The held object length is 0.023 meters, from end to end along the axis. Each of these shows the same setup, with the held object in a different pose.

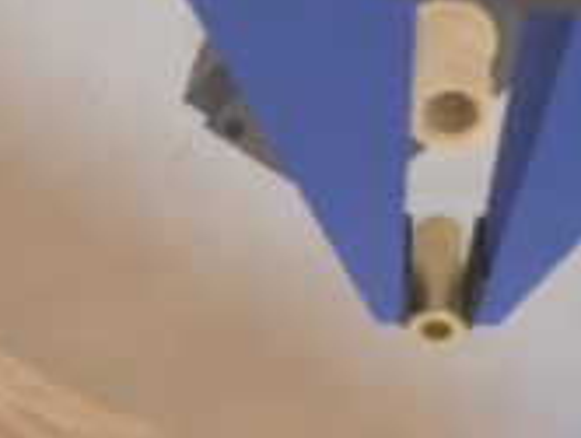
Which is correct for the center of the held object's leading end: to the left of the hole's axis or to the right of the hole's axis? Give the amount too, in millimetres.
left, 2.6 mm
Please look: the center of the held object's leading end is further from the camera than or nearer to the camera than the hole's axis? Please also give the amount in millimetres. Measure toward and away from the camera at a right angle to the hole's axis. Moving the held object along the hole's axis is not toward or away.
further, 12.6 mm
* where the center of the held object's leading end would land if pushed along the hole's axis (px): (437, 166)
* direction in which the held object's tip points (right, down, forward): [0.04, -0.85, 0.53]
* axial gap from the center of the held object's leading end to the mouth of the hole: 18.4 mm

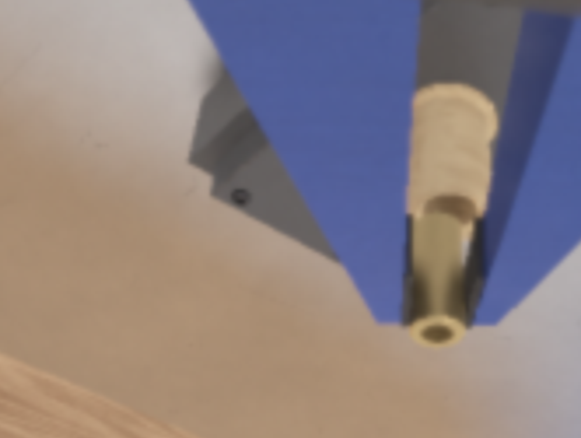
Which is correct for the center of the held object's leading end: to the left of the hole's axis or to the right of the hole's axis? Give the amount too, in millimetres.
left, 2.6 mm
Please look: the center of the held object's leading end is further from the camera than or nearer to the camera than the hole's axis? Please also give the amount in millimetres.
nearer, 5.2 mm
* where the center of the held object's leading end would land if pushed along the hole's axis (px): (436, 198)
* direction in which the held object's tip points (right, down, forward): [0.01, -0.88, 0.47]
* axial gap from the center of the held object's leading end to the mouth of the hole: 7.5 mm

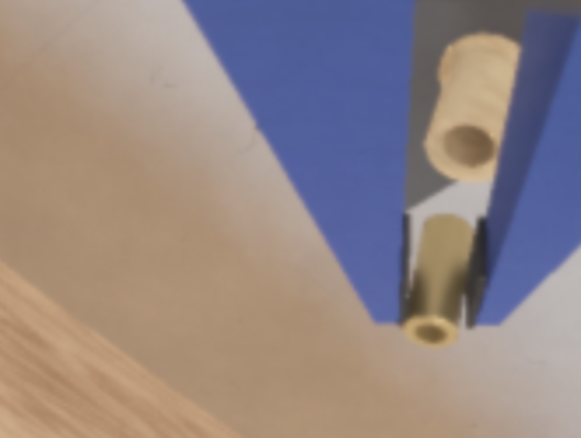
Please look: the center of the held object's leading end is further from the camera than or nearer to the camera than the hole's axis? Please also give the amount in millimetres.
further, 4.5 mm
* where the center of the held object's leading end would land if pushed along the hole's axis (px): (464, 166)
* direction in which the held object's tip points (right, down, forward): [0.15, -0.88, 0.45]
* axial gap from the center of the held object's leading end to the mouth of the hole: 18.4 mm

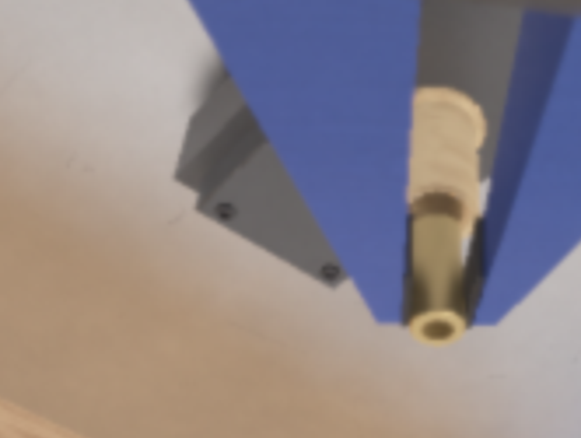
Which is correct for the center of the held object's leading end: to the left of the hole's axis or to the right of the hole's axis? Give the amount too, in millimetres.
left, 0.1 mm
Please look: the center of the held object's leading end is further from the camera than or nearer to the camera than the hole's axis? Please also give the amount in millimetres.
nearer, 0.1 mm
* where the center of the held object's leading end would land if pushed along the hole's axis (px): (435, 215)
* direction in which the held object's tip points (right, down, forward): [0.00, -0.84, 0.54]
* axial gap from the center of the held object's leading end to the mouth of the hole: 4.5 mm

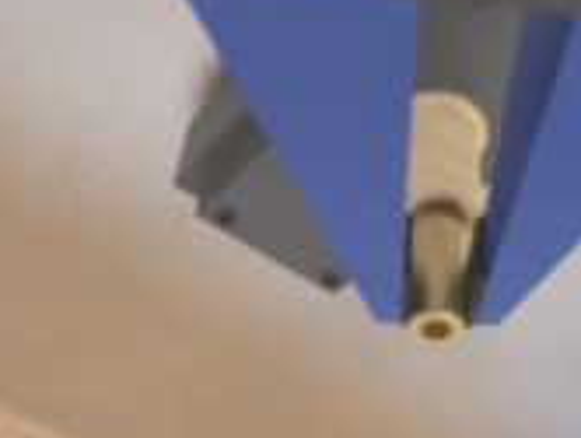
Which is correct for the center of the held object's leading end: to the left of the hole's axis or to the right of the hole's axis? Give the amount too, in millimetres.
0.0 mm
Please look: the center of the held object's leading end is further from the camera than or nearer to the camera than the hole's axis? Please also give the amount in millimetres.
further, 0.1 mm
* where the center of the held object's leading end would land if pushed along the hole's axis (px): (438, 223)
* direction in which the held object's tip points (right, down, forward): [0.03, -0.84, 0.54]
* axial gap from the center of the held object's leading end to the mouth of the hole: 2.6 mm

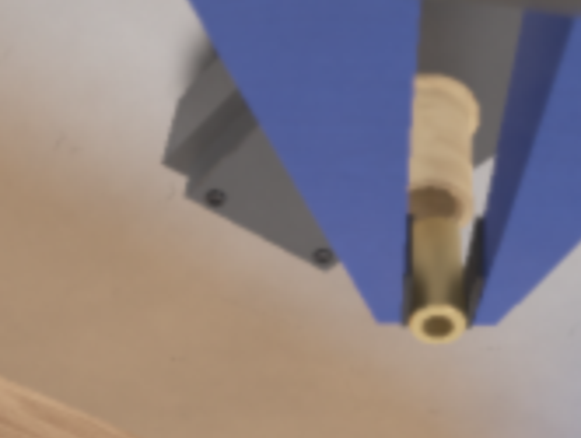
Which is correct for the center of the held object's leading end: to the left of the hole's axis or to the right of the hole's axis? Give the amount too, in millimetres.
right, 1.2 mm
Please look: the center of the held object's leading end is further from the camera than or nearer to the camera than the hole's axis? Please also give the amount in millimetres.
further, 3.8 mm
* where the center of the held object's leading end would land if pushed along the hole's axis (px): (435, 223)
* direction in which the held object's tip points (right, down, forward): [0.00, -0.80, 0.60]
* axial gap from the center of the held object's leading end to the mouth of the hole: 3.1 mm

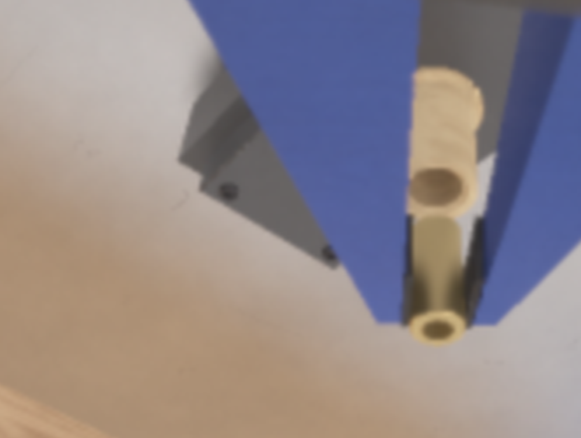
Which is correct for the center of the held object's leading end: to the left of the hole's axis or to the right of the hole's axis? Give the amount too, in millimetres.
0.0 mm
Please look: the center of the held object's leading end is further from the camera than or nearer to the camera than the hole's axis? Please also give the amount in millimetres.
0.0 mm
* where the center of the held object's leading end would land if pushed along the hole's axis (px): (435, 191)
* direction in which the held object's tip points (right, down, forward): [0.00, -0.84, 0.54]
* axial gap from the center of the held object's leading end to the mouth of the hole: 11.2 mm

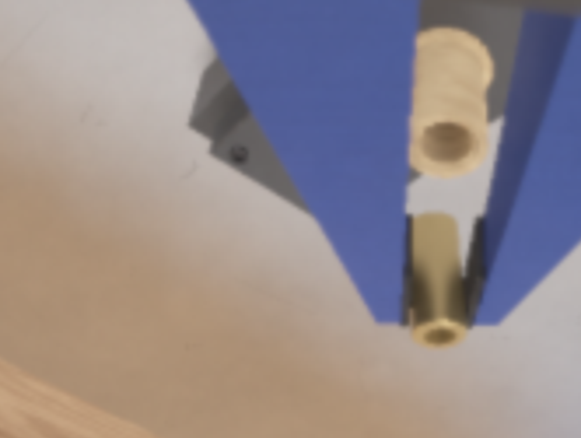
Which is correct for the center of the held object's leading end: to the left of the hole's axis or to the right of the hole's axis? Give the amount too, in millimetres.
left, 3.0 mm
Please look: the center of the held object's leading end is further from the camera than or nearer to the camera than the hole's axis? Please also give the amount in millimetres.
further, 2.8 mm
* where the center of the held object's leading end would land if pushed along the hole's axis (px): (431, 157)
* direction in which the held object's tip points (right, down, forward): [-0.05, -0.91, 0.40]
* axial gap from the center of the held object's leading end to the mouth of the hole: 19.3 mm
